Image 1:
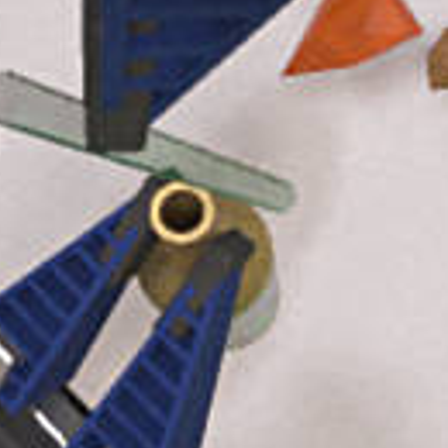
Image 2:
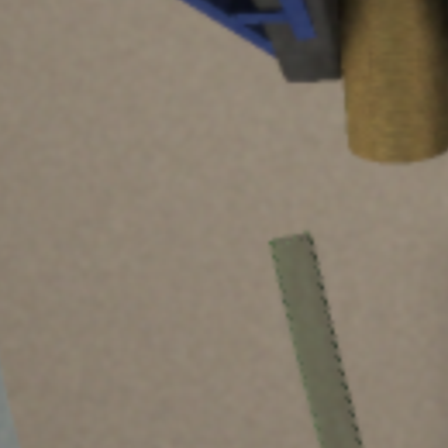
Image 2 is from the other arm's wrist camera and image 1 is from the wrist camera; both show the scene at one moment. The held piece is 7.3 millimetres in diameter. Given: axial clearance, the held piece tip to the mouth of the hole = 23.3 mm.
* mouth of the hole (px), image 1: (181, 211)
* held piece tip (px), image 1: (281, 196)
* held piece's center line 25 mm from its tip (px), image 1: (233, 180)
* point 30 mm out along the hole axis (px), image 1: (164, 174)
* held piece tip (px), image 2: (290, 238)
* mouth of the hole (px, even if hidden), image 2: (401, 141)
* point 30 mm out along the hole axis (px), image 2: (413, 318)
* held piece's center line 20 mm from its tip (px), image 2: (317, 352)
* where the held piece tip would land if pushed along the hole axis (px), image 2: (275, 108)
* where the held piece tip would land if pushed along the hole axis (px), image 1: (284, 223)

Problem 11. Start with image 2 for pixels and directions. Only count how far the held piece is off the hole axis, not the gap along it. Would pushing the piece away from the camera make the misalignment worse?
Yes

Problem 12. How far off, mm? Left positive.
18 mm

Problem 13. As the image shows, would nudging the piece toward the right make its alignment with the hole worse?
No

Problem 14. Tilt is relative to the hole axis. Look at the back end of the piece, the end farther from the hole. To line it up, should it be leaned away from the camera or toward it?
Away

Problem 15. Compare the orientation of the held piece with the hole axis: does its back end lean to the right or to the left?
right
